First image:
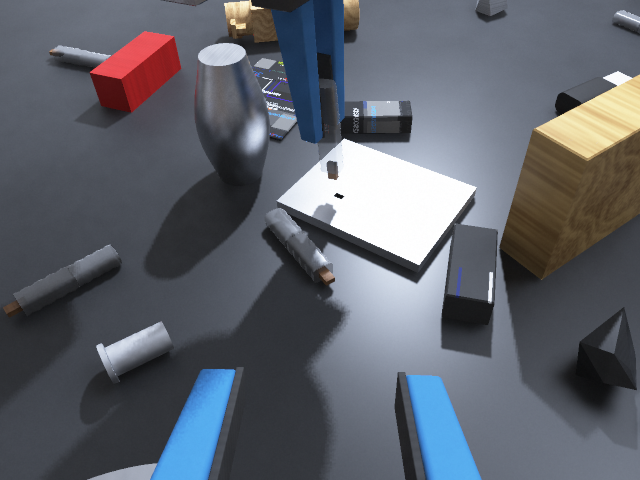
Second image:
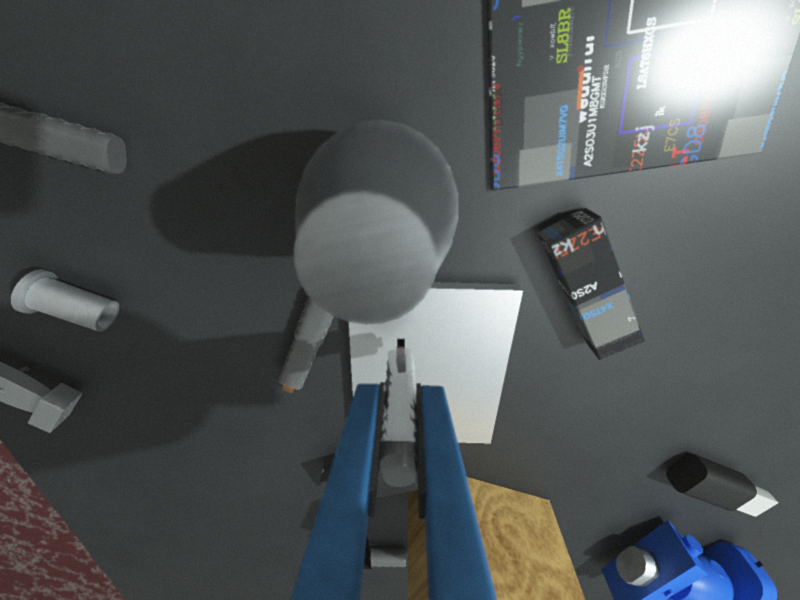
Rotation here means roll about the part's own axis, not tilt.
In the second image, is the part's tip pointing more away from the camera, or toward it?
Away
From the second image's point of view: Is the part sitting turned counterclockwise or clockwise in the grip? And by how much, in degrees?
Counterclockwise, 10°
